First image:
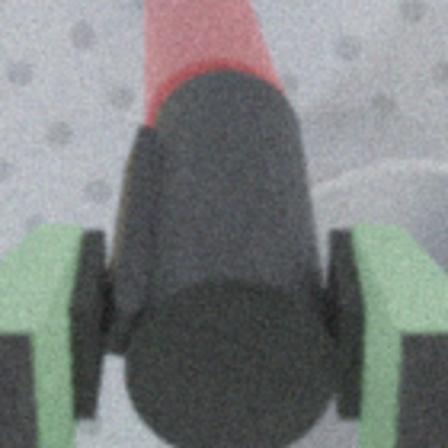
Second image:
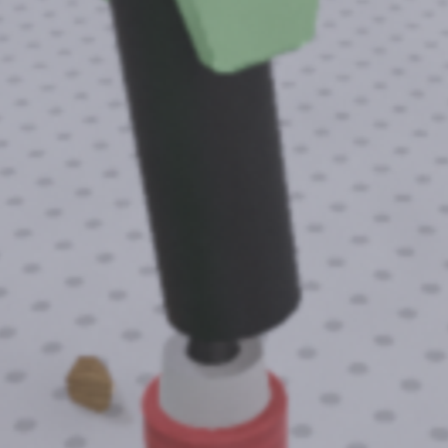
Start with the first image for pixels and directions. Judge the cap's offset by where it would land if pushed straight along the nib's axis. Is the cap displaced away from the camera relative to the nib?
No
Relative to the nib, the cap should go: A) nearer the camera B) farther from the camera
B
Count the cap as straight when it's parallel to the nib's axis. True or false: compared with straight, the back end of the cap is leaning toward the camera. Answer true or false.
false
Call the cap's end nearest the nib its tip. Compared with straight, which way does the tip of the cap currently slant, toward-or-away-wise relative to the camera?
Toward the camera
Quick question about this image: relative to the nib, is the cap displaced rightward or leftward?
It's displaced rightward.
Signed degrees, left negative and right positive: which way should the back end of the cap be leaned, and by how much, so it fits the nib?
+4°
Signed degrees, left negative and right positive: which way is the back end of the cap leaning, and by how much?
-4°
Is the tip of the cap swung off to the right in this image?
Yes.
